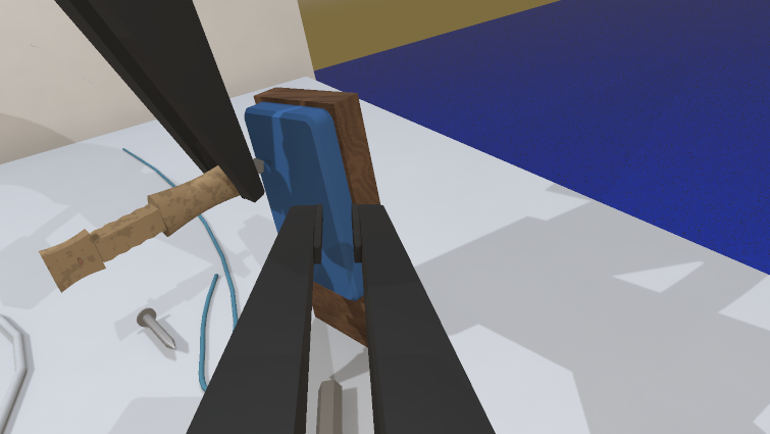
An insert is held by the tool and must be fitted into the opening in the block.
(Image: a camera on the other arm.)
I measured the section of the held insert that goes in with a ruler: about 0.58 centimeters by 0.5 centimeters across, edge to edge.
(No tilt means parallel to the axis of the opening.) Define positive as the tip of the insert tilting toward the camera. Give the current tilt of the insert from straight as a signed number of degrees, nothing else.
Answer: 3
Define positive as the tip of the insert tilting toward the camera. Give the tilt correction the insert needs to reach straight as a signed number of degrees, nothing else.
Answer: -3
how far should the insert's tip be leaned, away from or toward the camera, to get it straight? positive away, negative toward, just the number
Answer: +3°
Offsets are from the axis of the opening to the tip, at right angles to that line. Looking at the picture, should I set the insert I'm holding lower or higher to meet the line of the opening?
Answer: lower
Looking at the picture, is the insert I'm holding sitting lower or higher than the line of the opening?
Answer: higher
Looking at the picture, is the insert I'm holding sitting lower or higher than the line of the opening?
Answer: higher
